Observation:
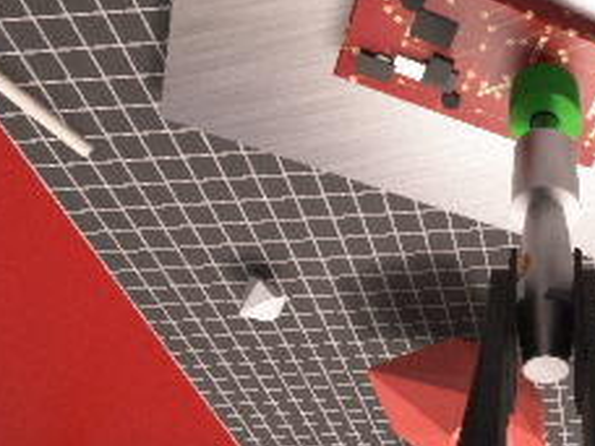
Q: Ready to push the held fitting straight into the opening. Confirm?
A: Yes. It's lined up and straight, so push it straight in.

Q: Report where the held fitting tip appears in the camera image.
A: [545, 123]

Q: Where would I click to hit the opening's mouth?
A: [544, 123]

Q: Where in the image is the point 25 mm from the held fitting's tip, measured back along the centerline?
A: [545, 191]

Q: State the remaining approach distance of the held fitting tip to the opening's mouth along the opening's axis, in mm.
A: 0 mm

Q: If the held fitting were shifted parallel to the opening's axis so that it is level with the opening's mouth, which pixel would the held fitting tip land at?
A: [545, 122]

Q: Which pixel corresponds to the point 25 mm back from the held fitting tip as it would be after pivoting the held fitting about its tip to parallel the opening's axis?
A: [544, 191]
